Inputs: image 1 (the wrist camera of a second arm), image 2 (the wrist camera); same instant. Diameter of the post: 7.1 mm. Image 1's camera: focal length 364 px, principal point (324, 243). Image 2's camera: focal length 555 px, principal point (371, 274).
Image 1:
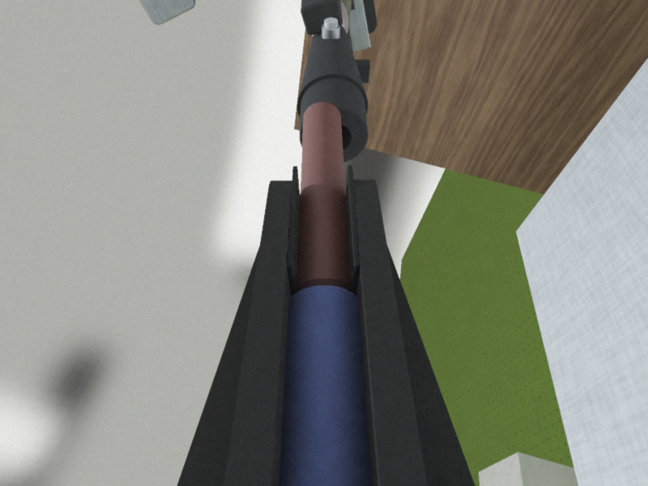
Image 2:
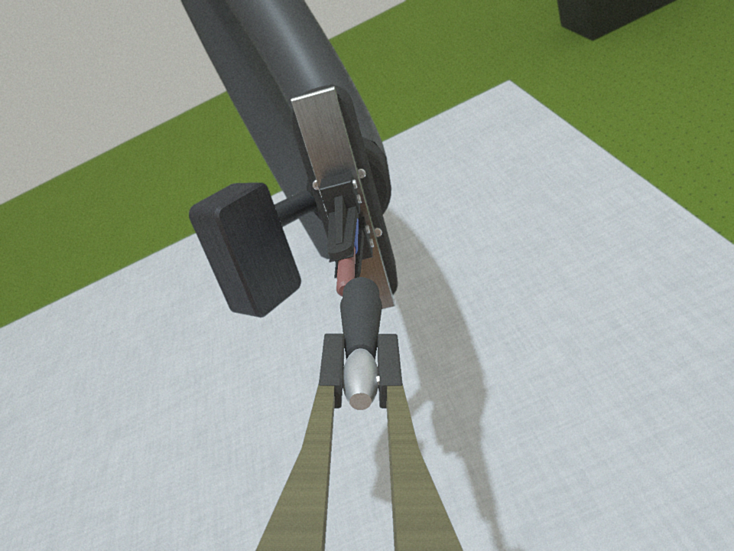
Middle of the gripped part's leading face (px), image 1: (333, 138)
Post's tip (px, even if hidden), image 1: (322, 115)
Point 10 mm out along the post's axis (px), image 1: (321, 86)
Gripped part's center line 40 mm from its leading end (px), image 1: (330, 44)
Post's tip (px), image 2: (344, 290)
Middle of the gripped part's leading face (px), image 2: (361, 293)
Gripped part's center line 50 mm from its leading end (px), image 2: (360, 371)
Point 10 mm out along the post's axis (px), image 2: (344, 303)
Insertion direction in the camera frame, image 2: [-0.01, -0.45, 0.89]
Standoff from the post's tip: 1 mm
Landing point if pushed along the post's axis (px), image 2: (361, 292)
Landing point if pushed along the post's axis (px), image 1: (333, 140)

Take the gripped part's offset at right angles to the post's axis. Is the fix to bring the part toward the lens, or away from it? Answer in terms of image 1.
Toward the lens, 6 mm.

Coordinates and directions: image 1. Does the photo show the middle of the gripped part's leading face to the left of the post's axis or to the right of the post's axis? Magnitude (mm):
Right, 2 mm

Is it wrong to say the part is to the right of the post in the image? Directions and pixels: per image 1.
No
